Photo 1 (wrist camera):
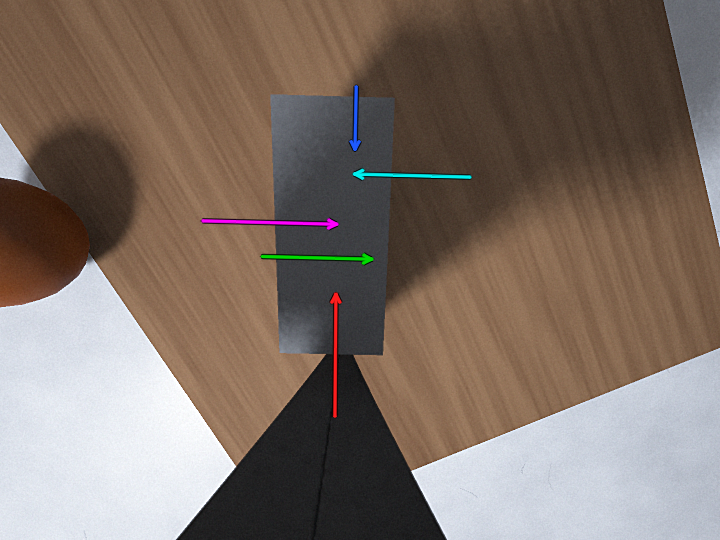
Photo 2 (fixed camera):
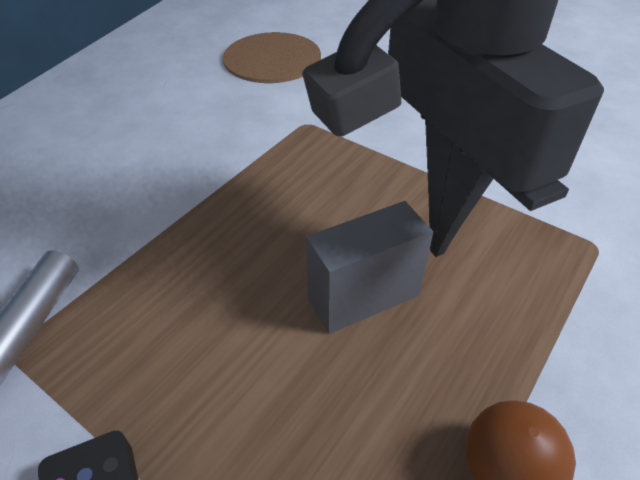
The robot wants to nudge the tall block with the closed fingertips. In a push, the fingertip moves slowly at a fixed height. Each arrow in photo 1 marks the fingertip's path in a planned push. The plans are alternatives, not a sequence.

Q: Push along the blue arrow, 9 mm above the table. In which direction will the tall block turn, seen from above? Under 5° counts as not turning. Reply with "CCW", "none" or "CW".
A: none

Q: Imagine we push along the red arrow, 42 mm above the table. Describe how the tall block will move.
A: It slides along with almost no turn.
